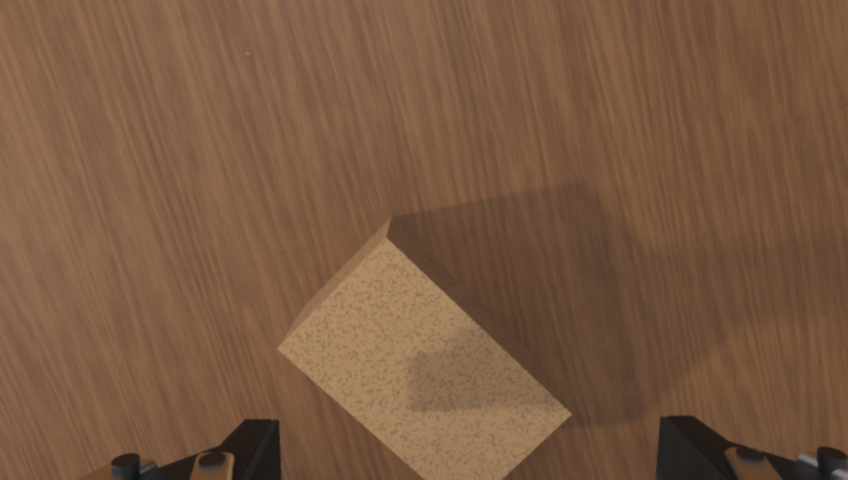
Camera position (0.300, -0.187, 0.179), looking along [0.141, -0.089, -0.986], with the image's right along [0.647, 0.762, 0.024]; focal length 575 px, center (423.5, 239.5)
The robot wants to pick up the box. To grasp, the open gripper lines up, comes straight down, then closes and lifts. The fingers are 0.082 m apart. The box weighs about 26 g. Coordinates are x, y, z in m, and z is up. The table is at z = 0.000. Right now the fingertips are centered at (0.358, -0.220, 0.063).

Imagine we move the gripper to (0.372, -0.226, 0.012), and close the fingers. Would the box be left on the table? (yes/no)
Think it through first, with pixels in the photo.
Open fingertips: (332, 405) and (597, 403)
Their height above the table: 0.012 m
Way in: clear.
The fingers overlap it by 0.028 m from their tips.
They meet a corner or a slope.
That's too steep for friction to hold.
Answer: yes
